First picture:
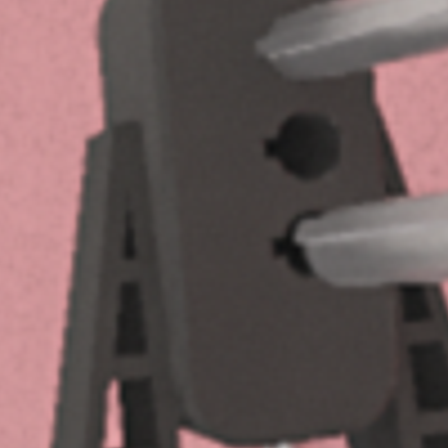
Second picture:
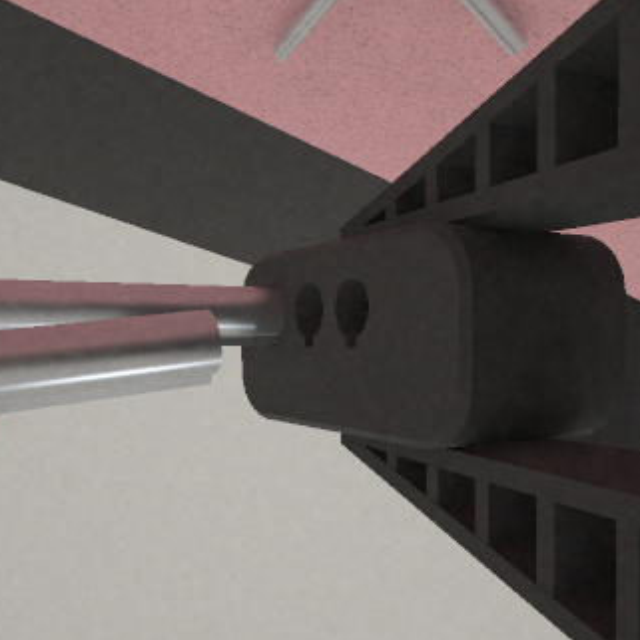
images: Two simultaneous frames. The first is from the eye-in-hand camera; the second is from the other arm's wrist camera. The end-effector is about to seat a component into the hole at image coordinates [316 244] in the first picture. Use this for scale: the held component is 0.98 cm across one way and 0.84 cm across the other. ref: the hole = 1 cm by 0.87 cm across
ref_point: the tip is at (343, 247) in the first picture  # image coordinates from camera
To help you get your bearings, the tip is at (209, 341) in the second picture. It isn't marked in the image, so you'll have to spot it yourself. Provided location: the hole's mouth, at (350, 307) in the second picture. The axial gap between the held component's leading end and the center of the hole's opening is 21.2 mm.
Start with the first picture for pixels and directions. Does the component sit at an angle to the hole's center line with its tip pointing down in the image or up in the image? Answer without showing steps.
down
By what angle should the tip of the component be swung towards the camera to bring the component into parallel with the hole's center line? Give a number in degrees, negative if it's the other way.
+6
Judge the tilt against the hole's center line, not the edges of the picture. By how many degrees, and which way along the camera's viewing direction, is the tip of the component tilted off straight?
6° away from the camera
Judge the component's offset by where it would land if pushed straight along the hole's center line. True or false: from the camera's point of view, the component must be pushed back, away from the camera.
True
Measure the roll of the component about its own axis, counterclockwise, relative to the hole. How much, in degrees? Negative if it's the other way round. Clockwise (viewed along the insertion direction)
-24
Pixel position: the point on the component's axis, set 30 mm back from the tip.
(425, 237)
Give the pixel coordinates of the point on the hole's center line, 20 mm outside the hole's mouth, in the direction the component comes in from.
(378, 247)
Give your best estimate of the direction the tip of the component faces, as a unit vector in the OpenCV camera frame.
[-0.30, 0.04, 0.95]
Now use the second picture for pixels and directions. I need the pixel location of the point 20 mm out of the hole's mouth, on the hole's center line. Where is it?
(219, 305)
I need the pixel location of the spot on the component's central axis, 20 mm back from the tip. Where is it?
(48, 361)
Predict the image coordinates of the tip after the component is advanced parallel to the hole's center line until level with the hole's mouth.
(348, 340)
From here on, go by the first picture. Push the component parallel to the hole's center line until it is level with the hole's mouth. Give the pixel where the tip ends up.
(280, 244)
